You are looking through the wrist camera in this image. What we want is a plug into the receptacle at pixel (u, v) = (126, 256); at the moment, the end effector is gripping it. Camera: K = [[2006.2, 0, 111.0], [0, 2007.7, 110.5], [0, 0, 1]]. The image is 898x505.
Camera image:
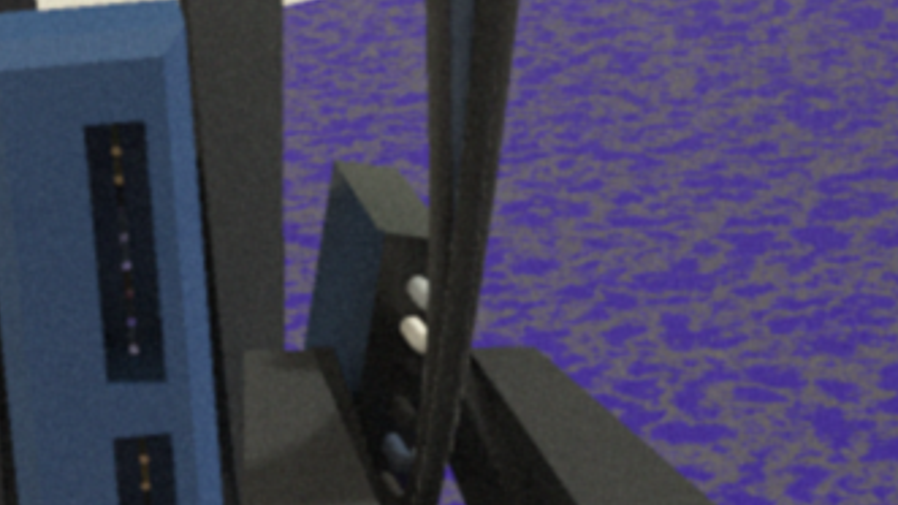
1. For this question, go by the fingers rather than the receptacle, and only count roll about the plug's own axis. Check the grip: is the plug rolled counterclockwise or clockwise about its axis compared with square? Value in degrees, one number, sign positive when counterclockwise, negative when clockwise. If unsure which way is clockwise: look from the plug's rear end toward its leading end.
-8.3

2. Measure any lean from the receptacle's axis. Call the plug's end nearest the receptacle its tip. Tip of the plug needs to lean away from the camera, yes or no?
No

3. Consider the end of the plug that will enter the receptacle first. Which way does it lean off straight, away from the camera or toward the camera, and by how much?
Away from the camera, 3.7°

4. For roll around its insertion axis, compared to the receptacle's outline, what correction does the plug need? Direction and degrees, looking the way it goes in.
Counterclockwise 12.9°

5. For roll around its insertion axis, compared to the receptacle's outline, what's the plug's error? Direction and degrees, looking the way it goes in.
Clockwise 12.9°

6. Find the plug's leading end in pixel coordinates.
(340, 312)

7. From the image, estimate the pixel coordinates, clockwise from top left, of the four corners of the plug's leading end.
(333, 158), (395, 166), (346, 461), (285, 453)

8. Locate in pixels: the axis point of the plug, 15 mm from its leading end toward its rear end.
(365, 364)

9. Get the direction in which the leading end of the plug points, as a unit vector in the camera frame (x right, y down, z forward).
[-0.02, -0.18, 0.98]

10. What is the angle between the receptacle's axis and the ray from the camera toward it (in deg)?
18.6

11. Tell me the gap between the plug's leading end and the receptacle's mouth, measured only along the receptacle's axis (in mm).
24

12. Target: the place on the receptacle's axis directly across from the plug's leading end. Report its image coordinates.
(135, 344)

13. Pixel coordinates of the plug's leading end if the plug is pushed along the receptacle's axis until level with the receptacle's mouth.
(306, 228)

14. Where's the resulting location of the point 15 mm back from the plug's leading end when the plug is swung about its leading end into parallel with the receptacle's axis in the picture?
(366, 376)
